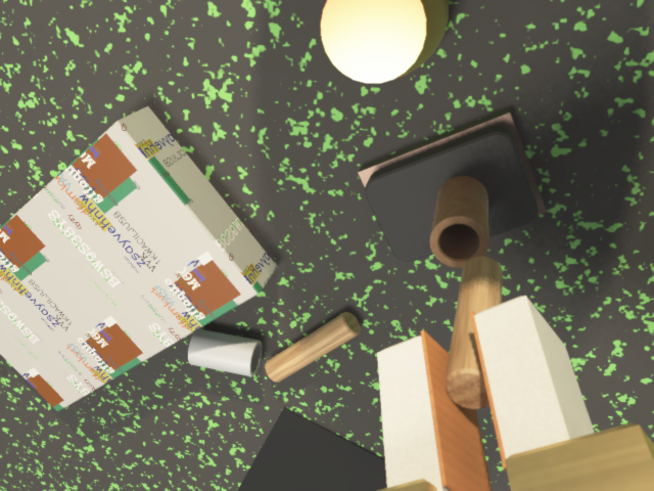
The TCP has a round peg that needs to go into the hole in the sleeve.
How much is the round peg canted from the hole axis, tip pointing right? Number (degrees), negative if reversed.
3
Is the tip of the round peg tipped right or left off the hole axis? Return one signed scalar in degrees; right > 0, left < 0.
3
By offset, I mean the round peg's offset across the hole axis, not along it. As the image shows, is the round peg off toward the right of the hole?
Yes
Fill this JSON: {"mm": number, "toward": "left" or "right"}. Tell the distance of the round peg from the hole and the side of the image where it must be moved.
{"mm": 6.6, "toward": "left"}
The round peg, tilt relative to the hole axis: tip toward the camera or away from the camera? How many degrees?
toward, 1 deg
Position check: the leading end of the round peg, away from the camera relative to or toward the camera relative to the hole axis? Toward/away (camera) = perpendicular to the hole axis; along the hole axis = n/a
away
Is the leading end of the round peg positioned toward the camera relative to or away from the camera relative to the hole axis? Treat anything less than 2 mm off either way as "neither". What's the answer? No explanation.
away
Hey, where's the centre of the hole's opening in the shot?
[459, 242]
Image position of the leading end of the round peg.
[482, 272]
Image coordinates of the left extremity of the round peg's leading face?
[464, 270]
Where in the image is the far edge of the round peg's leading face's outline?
[481, 286]
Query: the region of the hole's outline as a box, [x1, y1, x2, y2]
[438, 224, 479, 260]
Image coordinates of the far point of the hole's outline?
[458, 260]
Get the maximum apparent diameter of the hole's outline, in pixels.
41 px
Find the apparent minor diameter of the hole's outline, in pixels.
36 px
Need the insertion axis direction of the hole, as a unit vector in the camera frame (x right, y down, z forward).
[0.24, -0.44, 0.87]
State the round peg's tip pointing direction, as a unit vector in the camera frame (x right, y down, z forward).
[0.28, -0.46, 0.84]
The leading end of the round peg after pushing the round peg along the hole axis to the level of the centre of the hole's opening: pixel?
[482, 259]
